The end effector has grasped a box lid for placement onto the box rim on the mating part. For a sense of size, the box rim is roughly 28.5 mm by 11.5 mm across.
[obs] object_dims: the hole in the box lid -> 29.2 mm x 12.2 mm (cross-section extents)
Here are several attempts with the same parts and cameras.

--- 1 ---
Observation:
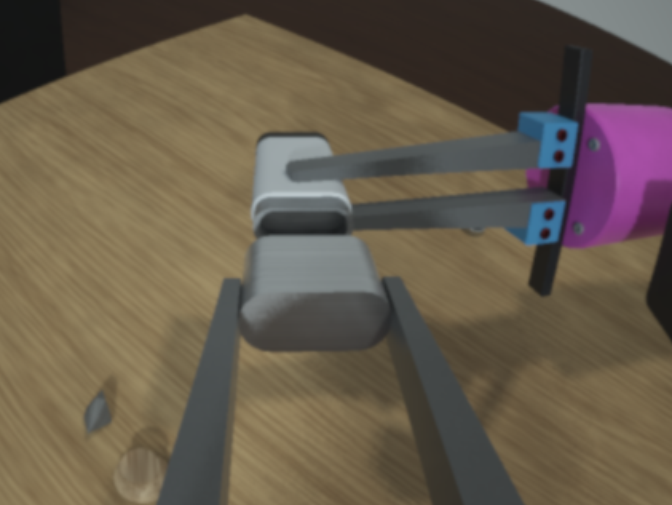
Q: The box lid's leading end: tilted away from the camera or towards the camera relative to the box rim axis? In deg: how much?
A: 0 deg

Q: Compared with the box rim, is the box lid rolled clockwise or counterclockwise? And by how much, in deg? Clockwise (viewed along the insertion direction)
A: 0 deg

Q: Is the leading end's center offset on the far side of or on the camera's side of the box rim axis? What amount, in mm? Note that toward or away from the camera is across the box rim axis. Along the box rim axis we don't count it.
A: 0.0 mm

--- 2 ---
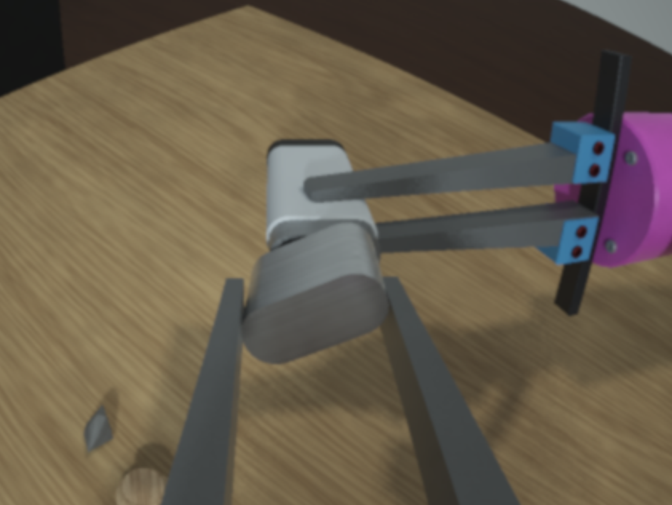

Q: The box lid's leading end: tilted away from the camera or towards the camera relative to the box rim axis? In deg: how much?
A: Away, 3 deg

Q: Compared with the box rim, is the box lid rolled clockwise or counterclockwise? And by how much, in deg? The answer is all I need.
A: Counterclockwise, 25 deg

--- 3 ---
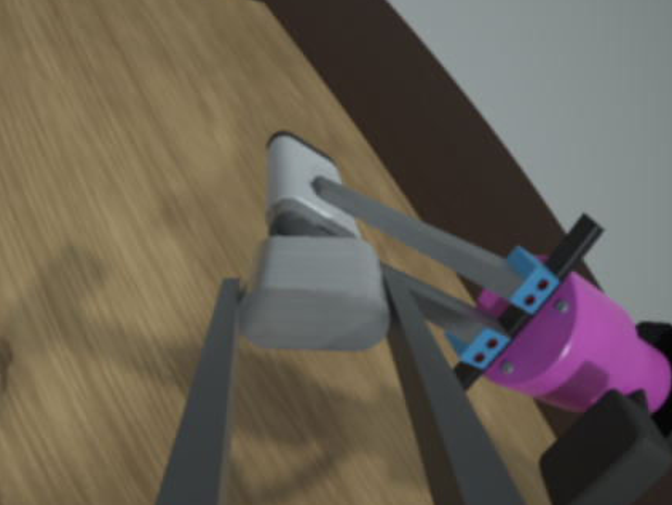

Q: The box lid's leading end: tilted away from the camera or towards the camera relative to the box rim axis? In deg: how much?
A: Away, 3 deg

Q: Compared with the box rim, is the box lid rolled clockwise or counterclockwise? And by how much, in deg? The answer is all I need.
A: Counterclockwise, 32 deg

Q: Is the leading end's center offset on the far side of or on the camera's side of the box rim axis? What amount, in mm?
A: Camera's side, 1.7 mm

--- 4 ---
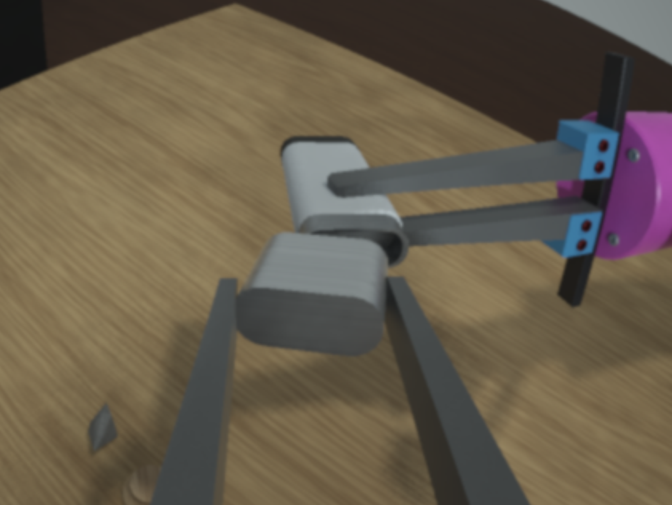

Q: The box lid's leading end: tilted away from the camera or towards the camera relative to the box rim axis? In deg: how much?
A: Away, 6 deg

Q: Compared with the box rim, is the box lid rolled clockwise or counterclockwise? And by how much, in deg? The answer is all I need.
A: Counterclockwise, 1 deg

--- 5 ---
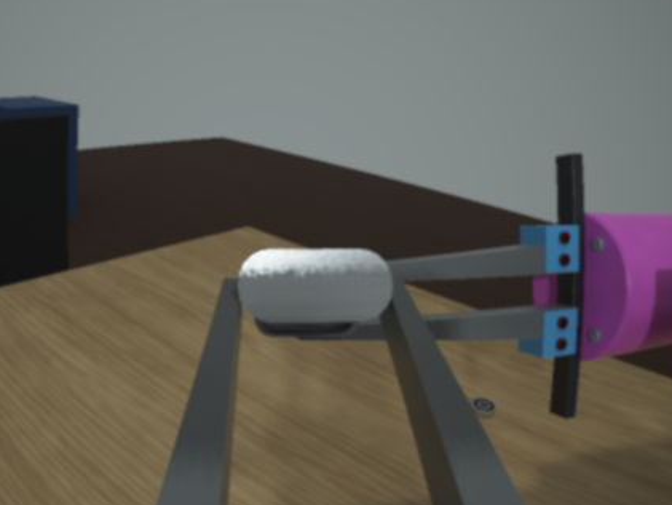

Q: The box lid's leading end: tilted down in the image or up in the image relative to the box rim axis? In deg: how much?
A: Down, 10 deg

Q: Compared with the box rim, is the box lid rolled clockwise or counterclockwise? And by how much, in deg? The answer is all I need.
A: 0 deg

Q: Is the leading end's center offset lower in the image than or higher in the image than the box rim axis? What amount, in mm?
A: Higher, 6.9 mm

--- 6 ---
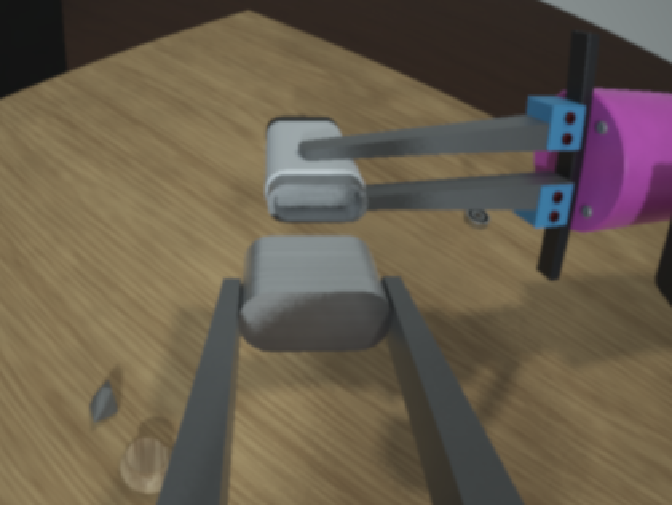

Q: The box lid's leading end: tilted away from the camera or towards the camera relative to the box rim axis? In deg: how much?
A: 0 deg

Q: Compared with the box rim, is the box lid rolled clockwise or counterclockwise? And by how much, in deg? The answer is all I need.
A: 0 deg

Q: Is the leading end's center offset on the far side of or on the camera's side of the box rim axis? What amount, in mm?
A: Far side, 5.2 mm

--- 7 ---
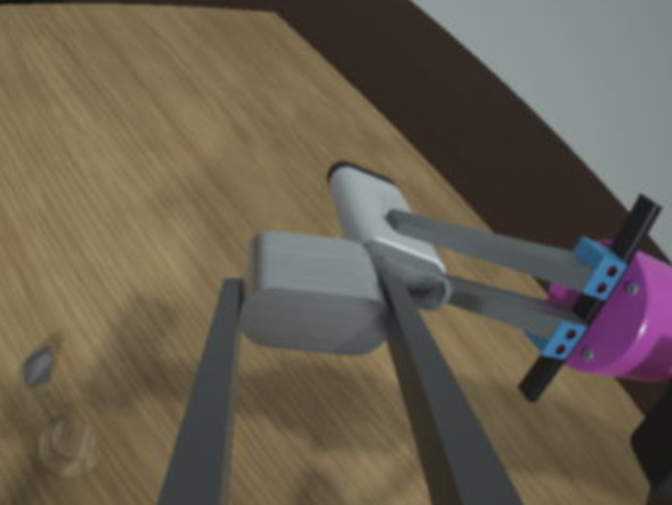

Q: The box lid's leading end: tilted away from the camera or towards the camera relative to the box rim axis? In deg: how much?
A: Towards, 1 deg

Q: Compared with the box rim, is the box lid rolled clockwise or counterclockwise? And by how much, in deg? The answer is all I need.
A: Counterclockwise, 14 deg

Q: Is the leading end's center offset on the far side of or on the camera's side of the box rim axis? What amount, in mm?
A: Camera's side, 20.5 mm
